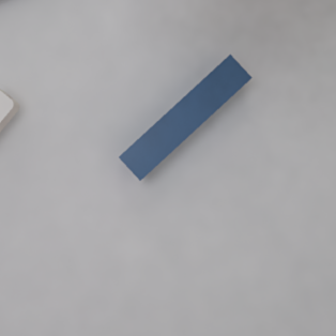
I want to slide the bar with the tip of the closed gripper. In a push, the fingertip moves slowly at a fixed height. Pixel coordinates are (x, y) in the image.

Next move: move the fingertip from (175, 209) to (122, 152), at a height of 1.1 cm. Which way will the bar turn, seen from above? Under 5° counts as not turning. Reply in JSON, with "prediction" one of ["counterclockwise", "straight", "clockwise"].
{"prediction": "clockwise"}
